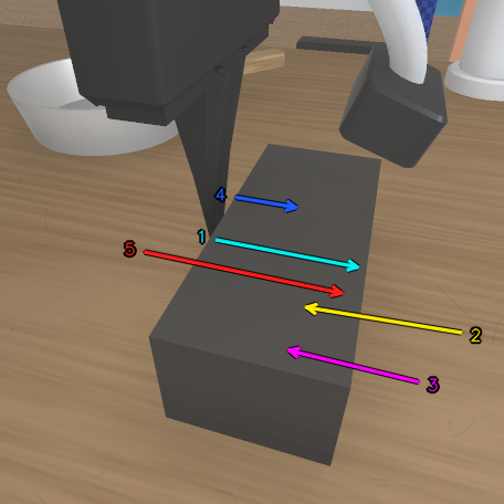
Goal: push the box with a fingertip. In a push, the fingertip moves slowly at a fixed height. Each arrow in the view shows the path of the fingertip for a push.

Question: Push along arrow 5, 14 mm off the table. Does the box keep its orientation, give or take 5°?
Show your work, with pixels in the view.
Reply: The push goes from [145, 252] to [341, 292].
In the view, it goes mostly right.
The center of mass is at [291, 266]. Projected to the push's height, it's at [290, 282].
The push's line passes through the center of mass.
Pushing right, through the center of mass, slides it with almost no turn.
Answer: Yes.
